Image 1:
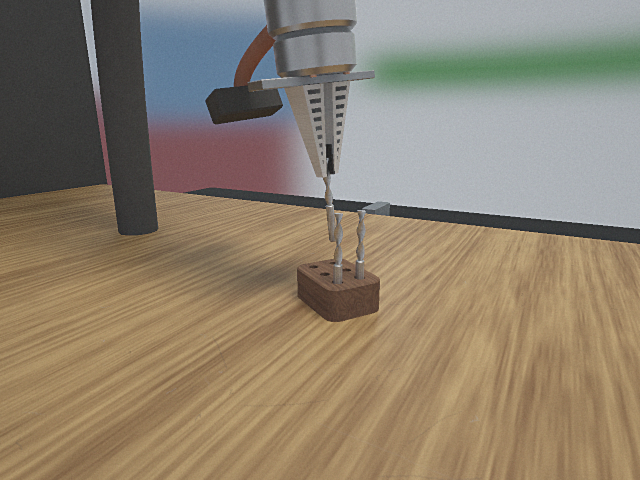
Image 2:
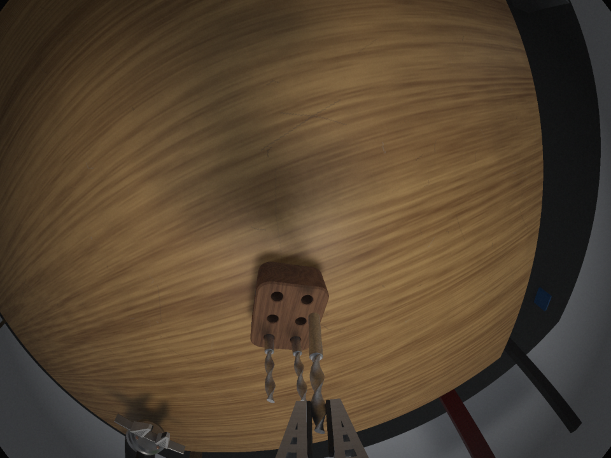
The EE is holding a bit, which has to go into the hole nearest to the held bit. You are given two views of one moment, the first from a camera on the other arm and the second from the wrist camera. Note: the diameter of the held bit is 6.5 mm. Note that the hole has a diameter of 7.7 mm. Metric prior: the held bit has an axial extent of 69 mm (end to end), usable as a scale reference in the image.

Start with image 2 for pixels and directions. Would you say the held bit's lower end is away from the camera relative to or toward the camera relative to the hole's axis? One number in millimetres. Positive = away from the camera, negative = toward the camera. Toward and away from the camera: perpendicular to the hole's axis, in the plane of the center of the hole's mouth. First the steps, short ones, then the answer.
Image 2: leading end at (314, 316), hole at (307, 300)
Image 1: leading end at (333, 240), hole at (333, 262)
Let g be the gap along the axis, d the offset away from image 2's camera, and s the offset to the right in image 2
s ≈ 1.9 mm
In image 2 it looks 9.9 mm out along the axis: 0.63 g + 0.77 d - 0.01 s = 9.9
In image 1 it looks 18.2 mm out along the axis: 0.94 g - 0.2 d + 0.26 s = 18.2
Solving: g = 18.4 mm, d = -2.2 mm
Answer: -2.2

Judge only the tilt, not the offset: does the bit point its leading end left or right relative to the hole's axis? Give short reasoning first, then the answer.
Leading end at (314, 316)
50 mm back along its center line: (317, 391)
If it were straight, that would be at (332, 391)
The difference has a component of 13.9 px left
At about 2.43 px/mm, that's 13.9 / 2.43 = 5.7 mm
Its rear end leans asin(5.7 / 50) = 7° that way, so its leading end points right
Answer: right

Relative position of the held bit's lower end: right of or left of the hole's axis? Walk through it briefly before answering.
Leading end at (314, 316), hole at (307, 300)
Gap along the axis ≈ 18.2 mm
Pushed straight in, it lands at (309, 297)
Its miss has a component of 3.0 px right
Scale that way ≈ 1.58 px/mm
Offset = 3.0 / 1.58 = 1.9 mm
Answer: right

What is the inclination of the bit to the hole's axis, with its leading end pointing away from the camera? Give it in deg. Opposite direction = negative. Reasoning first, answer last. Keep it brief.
Leading end at (314, 316)
50 mm back along its center line: (317, 391)
If it were straight, that would be at (332, 391)
The difference has a component of 2.3 px toward the camera
At about 1.04 px/mm, that's 2.3 / 1.04 = 2.2 mm
Its rear end leans asin(2.2 / 50) = 3° that way, so its leading end points away from the camera
Answer: 3
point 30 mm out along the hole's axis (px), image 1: (334, 228)
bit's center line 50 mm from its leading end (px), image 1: (327, 182)
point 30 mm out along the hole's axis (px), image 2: (314, 333)
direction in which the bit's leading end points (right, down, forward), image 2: [0.00, -0.34, 0.94]
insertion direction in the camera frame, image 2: [-0.13, -0.36, 0.92]
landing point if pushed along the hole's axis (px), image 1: (333, 261)
